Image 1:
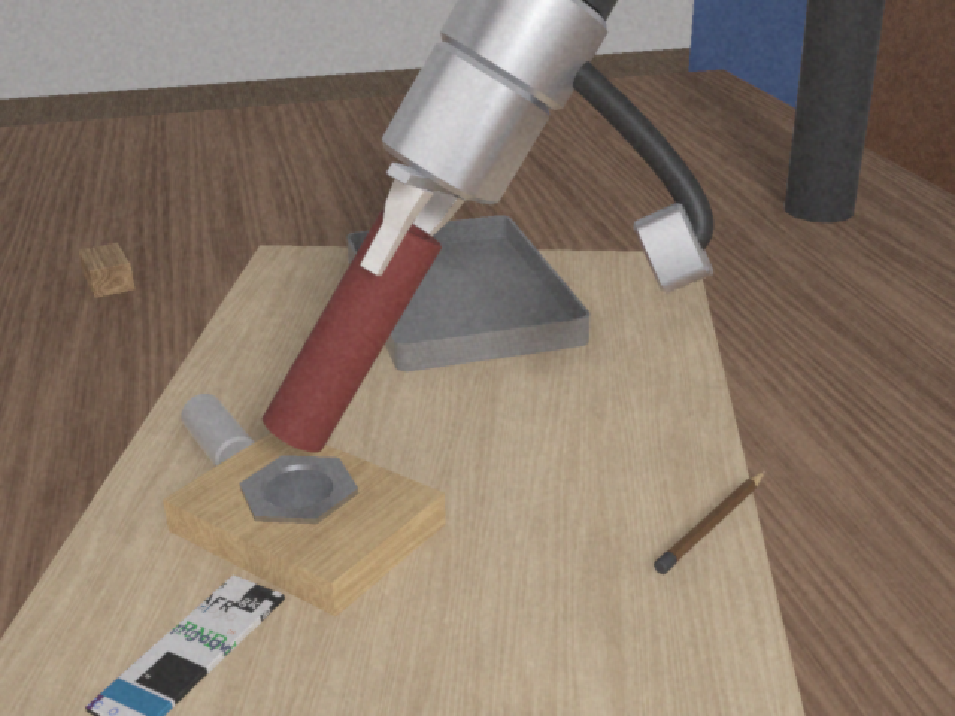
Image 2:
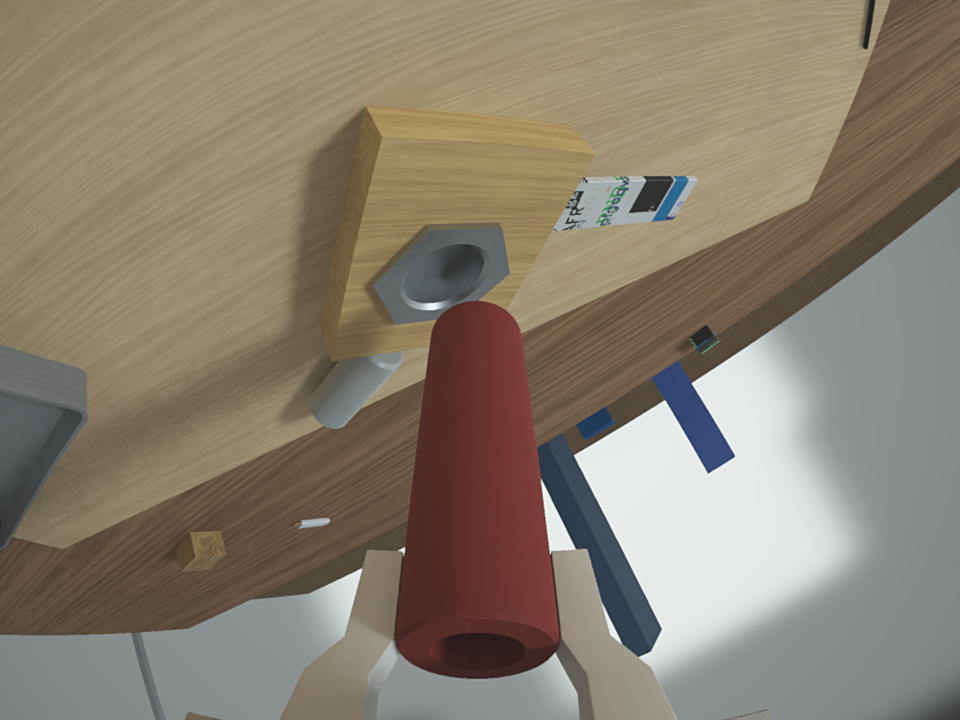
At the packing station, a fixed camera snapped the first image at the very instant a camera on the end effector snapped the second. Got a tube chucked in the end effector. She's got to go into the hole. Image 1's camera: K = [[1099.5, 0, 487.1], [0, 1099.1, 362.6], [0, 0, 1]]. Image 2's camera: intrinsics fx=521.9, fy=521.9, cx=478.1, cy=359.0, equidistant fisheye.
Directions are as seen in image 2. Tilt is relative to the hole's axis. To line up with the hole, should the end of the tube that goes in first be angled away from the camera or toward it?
toward
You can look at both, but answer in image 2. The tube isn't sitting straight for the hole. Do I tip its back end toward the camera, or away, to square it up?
Away
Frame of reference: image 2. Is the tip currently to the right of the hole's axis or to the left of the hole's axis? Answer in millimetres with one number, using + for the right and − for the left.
-0.4
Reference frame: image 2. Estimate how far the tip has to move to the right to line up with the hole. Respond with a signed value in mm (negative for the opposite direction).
0.4
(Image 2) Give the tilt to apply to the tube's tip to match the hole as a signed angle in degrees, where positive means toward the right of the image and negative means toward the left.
-14°
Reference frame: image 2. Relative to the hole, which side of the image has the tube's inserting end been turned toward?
Right
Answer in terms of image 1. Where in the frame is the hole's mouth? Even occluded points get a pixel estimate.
(298, 485)
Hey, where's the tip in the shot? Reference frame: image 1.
(292, 432)
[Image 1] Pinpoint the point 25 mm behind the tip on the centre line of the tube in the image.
(316, 392)
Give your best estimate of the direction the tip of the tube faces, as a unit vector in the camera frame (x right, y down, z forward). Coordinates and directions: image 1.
[-0.51, 0.83, 0.20]
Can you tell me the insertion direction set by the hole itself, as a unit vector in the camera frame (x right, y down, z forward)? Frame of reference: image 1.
[0.01, 0.88, 0.48]
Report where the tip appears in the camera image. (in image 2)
(476, 341)
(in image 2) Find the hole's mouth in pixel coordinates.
(446, 278)
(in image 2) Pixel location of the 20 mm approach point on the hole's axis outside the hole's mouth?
(464, 315)
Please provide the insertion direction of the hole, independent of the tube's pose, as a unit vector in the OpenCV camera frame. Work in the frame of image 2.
[-0.39, -0.81, 0.44]
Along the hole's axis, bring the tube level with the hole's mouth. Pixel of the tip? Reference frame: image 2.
(445, 279)
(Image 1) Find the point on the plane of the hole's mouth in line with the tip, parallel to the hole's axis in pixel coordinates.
(298, 485)
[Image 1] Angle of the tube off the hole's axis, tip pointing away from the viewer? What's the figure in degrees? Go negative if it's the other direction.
-7
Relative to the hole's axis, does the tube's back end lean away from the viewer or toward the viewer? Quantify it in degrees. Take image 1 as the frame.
7° away
